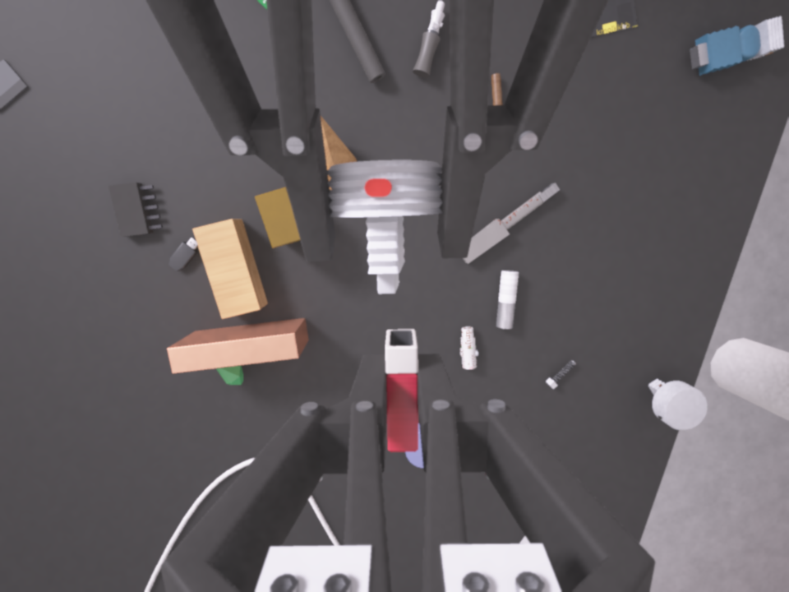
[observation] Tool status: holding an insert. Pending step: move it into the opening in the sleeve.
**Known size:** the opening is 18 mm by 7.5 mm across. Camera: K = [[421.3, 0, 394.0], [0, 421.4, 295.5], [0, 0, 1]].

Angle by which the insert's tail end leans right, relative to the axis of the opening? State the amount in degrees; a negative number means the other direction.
-1
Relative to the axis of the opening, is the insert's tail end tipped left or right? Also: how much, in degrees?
1° left
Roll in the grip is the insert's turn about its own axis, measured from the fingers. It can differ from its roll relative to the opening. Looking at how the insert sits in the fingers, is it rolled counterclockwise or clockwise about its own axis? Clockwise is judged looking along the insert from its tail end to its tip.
clockwise
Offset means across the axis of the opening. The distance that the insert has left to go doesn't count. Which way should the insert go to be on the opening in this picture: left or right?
right
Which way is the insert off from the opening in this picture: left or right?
left
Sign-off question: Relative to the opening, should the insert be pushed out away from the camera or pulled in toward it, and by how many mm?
In toward the camera, 3.5 mm
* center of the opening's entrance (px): (401, 337)
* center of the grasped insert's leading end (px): (388, 289)
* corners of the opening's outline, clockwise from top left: (391, 330), (410, 330), (412, 345), (390, 346)
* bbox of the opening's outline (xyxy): [390, 330, 412, 346]
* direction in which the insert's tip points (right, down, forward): [0.03, 0.98, 0.21]
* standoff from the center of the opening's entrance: 17.0 mm
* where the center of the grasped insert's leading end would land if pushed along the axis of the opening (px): (390, 334)
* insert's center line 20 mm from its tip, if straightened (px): (387, 232)
